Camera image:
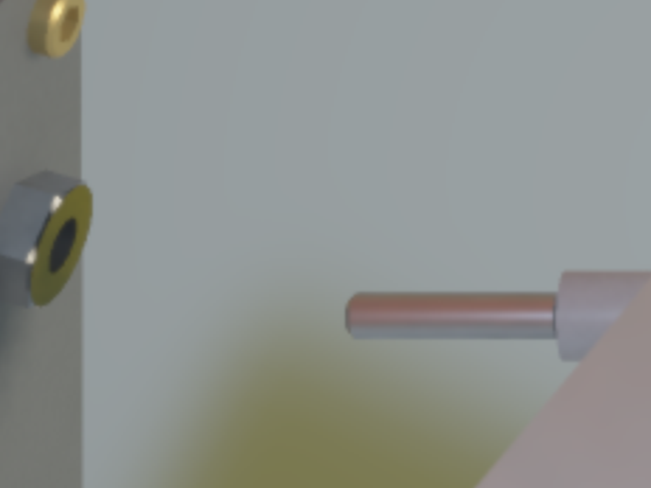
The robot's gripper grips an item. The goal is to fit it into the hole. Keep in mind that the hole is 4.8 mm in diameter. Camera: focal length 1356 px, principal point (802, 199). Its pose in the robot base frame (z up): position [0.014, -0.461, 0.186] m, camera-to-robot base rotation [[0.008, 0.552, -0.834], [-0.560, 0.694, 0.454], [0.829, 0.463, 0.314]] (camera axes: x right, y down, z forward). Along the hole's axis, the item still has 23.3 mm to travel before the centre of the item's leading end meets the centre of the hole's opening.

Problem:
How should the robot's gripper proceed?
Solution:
Swing the item's tail end 16 degrees toward the bottom of the picture and 12 degrees to the far side, pivoting on its tip. Move the item 0.9 mm toward the bottom of the picture. Then guide it straight in.

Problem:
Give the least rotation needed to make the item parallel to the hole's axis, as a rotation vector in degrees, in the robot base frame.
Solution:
[-20, 1, 1]

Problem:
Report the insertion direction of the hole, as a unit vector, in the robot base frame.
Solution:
[-0.04, 0.24, -0.97]

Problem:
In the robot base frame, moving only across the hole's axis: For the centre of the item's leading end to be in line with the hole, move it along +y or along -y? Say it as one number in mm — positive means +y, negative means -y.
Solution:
0.9
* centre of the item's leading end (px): (350, 316)
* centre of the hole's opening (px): (62, 245)
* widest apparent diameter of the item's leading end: 33 px
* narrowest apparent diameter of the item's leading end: 11 px
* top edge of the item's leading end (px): (351, 299)
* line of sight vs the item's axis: 72 degrees
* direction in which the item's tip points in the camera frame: [-1.00, 0.00, 0.00]
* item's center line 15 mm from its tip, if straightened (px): (523, 366)
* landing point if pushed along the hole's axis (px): (65, 234)
